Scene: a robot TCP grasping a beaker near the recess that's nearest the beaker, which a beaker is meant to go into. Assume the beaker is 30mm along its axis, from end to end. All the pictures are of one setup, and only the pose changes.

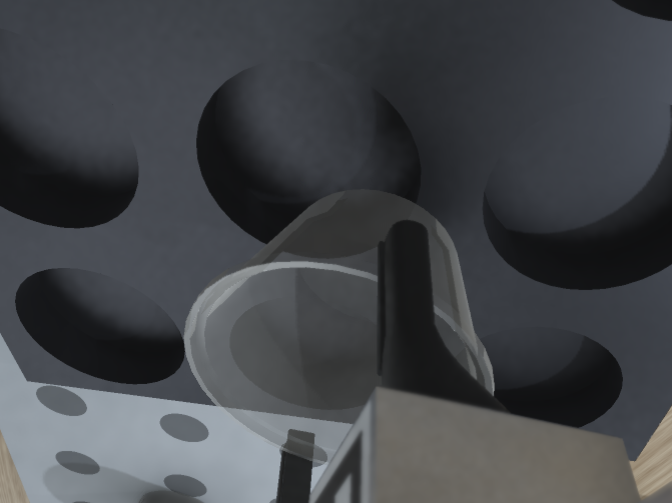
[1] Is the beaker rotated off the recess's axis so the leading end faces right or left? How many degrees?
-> Right, 5°
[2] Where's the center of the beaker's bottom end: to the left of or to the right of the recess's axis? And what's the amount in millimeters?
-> Right, 16.6 mm
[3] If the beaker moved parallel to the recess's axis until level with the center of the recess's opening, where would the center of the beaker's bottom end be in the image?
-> (381, 219)
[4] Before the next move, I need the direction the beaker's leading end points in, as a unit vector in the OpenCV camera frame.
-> [0.19, -0.69, 0.70]
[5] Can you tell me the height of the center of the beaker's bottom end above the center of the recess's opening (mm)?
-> 13.5 mm

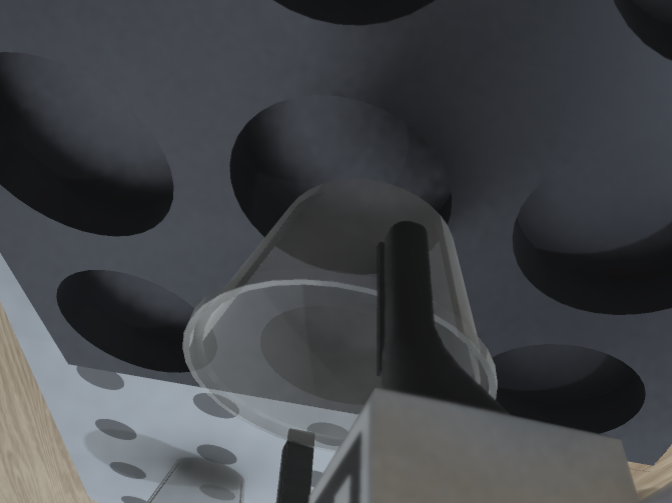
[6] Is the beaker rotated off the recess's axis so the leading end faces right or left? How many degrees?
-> Left, 2°
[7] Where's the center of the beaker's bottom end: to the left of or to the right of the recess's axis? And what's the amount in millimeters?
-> Right, 7.9 mm
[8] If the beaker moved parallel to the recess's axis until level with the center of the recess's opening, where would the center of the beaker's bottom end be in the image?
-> (377, 208)
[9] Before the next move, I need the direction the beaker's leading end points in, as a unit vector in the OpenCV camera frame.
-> [0.14, -0.77, 0.62]
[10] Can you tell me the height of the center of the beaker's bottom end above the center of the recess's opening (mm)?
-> 11.2 mm

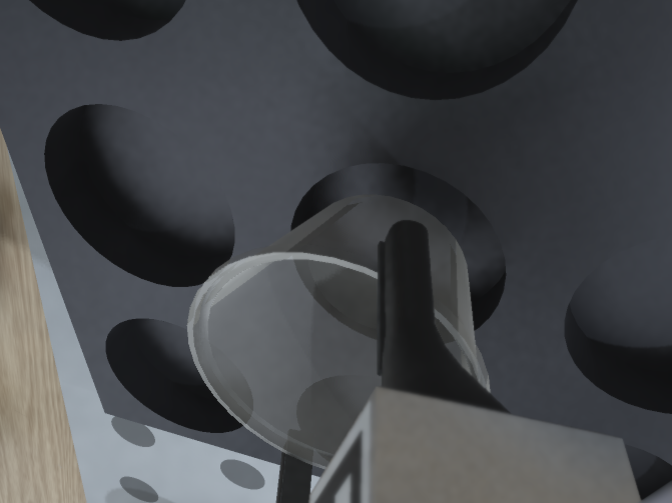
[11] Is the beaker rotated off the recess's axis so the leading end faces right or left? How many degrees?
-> 0°
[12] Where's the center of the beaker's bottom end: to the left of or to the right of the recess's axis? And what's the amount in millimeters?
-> Left, 1.3 mm
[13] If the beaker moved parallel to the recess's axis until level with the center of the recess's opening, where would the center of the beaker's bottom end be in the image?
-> (391, 254)
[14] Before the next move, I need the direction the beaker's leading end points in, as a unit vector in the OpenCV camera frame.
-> [0.28, -0.64, 0.72]
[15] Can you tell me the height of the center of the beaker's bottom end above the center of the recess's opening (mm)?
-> 4.9 mm

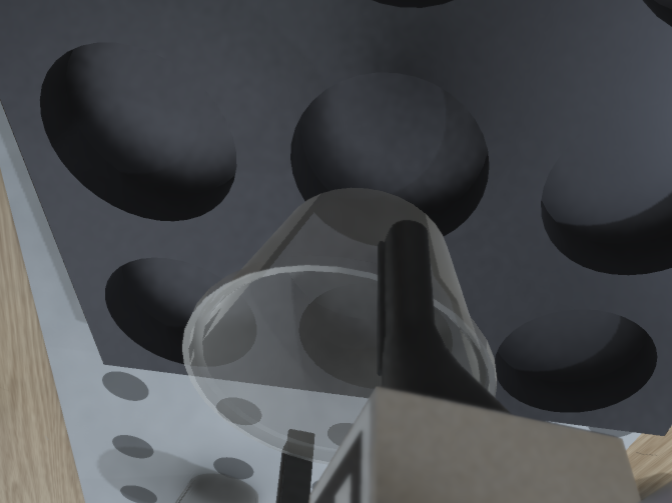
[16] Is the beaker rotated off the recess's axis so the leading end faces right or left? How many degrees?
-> 0°
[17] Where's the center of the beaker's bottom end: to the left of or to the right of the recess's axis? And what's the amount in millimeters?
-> Left, 1.3 mm
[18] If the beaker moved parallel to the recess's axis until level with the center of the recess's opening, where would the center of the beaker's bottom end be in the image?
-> (381, 174)
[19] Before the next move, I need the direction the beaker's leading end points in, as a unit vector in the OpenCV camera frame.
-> [0.12, -0.71, 0.70]
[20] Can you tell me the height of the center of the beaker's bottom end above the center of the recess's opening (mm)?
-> 30.1 mm

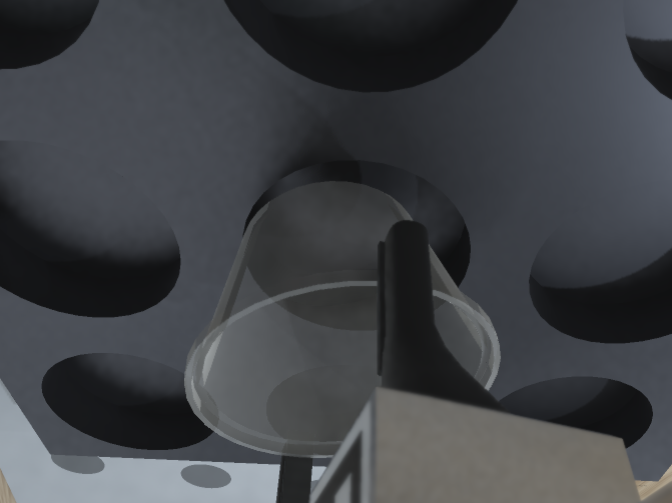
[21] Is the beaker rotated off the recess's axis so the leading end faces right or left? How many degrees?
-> Left, 9°
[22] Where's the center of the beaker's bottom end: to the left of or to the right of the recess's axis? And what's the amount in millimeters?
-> Left, 5.0 mm
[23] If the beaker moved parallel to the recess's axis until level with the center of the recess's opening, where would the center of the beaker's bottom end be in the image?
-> (332, 239)
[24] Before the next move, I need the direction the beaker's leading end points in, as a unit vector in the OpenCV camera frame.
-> [-0.13, -0.77, 0.62]
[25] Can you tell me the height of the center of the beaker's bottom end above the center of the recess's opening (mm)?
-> 2.8 mm

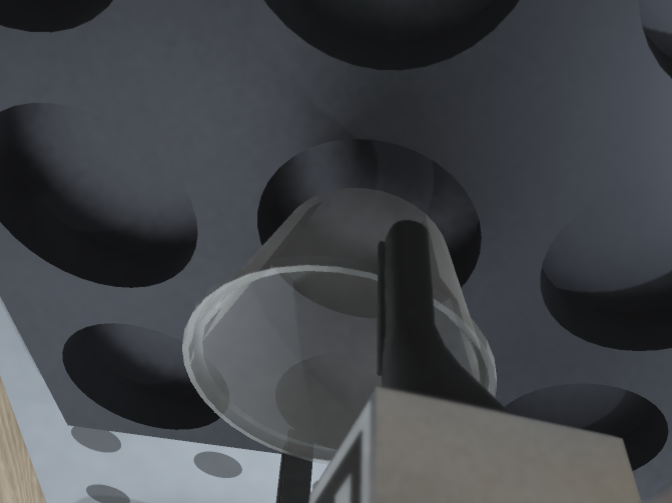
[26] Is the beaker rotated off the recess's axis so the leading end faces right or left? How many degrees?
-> 0°
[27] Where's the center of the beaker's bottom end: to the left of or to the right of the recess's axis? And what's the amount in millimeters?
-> 0.0 mm
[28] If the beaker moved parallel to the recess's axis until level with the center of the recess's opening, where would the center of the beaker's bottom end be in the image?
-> (367, 240)
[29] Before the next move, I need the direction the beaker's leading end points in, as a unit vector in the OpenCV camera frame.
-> [0.12, -0.71, 0.70]
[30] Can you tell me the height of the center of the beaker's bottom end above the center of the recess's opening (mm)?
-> 6.0 mm

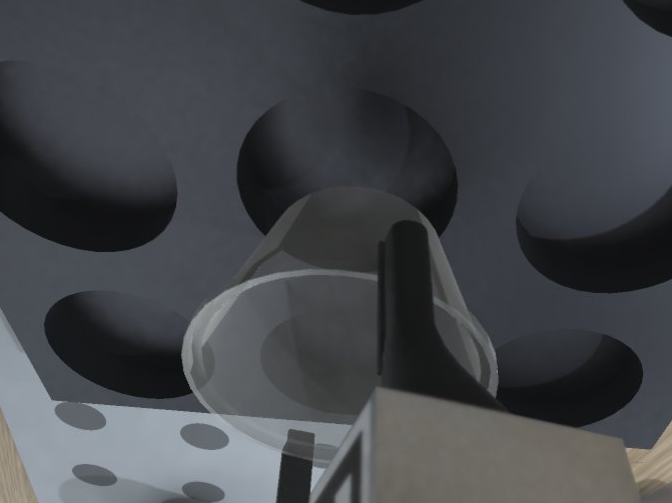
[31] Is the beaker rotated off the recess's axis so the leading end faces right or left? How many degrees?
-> 0°
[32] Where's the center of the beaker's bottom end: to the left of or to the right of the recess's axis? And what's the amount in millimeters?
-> Right, 3.7 mm
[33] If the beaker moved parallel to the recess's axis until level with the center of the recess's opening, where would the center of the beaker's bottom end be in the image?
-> (362, 210)
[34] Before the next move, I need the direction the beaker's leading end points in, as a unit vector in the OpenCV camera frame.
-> [0.06, -0.72, 0.69]
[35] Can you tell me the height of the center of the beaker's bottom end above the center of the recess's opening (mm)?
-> 14.5 mm

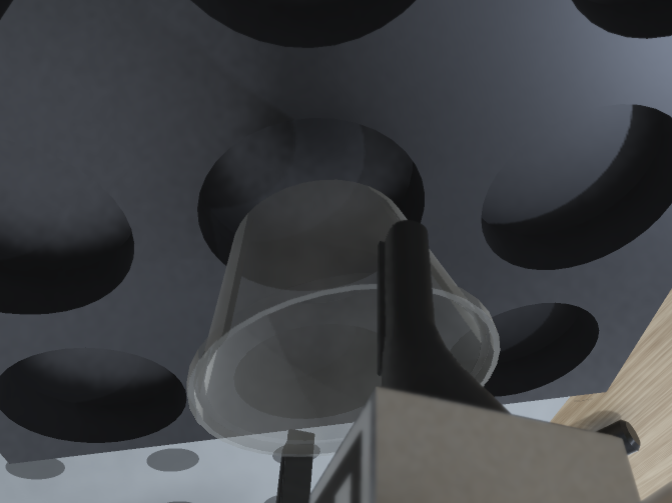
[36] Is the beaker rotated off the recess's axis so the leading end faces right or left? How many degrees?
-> Left, 2°
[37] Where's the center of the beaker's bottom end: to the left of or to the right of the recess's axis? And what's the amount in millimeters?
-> Right, 0.4 mm
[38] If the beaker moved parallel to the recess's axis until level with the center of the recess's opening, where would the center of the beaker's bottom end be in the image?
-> (316, 213)
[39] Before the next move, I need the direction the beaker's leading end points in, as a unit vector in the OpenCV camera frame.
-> [-0.20, -0.78, 0.59]
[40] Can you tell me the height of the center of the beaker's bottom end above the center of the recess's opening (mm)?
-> 9.6 mm
